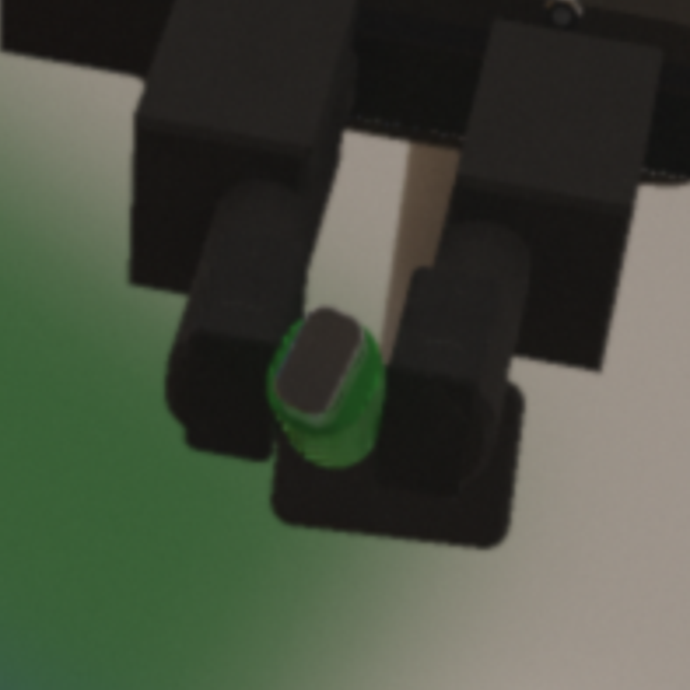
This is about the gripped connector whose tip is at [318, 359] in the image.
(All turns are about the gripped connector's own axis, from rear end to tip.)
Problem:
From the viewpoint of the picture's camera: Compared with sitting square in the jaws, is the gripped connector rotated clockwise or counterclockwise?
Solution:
clockwise
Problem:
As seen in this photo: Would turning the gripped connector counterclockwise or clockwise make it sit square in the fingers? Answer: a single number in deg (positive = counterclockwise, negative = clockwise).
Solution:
16
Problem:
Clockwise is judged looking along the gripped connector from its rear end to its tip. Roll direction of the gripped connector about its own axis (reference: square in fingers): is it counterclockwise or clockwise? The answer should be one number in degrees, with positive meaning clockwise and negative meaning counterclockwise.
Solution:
-16
